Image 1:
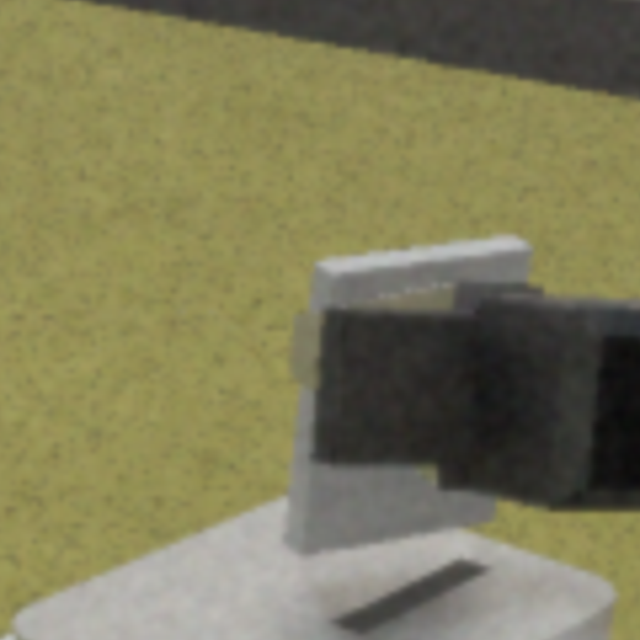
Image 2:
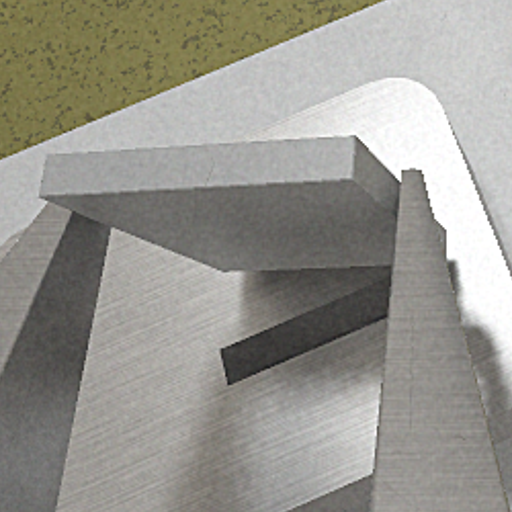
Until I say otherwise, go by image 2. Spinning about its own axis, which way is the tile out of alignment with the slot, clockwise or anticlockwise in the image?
It's out clockwise.
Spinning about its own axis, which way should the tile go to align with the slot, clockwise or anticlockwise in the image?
It should go anticlockwise.
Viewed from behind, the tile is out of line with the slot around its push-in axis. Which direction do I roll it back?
Counterclockwise
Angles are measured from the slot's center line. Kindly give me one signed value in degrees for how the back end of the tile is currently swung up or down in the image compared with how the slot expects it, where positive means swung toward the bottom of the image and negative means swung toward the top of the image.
+3°
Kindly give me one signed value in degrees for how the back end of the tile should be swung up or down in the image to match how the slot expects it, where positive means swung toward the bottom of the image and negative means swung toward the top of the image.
-3°
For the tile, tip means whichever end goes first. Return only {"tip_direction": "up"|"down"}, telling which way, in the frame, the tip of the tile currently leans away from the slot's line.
{"tip_direction": "up"}
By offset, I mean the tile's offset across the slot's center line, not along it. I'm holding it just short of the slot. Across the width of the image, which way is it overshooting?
To the right.
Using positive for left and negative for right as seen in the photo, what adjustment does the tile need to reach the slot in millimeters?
+1.6 mm
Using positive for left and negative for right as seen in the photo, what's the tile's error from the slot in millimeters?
-1.6 mm
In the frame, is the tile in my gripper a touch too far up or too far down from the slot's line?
up
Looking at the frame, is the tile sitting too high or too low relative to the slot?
Too high
